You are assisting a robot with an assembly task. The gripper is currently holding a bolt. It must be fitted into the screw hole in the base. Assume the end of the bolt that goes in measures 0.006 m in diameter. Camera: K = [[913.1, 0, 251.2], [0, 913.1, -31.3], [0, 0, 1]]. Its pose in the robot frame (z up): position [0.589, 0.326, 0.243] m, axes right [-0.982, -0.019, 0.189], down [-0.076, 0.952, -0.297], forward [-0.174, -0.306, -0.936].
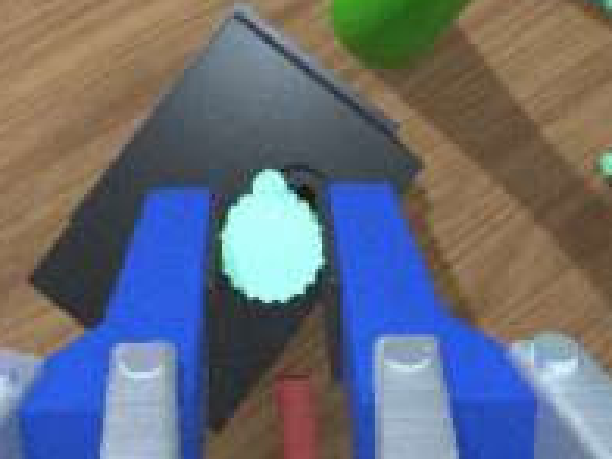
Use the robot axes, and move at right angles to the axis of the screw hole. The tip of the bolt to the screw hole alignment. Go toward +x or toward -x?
-x
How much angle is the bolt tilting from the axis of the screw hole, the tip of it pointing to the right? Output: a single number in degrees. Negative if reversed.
0
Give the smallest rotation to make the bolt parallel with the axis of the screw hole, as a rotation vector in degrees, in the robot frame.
[0, 0, 0]
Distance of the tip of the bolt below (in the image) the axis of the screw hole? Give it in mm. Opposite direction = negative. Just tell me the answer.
-3.3
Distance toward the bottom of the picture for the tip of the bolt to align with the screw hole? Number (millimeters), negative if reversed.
3.3
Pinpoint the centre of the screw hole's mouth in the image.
(299,200)
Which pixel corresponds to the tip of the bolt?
(269,186)
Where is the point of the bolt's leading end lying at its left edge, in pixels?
(253,186)
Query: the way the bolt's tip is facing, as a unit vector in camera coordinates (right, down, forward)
[0.01, 0.04, 1.00]
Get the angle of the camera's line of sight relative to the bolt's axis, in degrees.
11°
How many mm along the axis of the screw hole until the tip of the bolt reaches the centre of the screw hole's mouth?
Unclear when looking along the axis: roughly 0 to 19 mm. A side view would help.
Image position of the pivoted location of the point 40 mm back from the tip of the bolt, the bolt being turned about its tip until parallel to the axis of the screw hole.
(271,242)
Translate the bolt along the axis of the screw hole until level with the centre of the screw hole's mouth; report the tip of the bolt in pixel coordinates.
(269,182)
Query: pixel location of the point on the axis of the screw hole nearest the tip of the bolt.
(300,204)
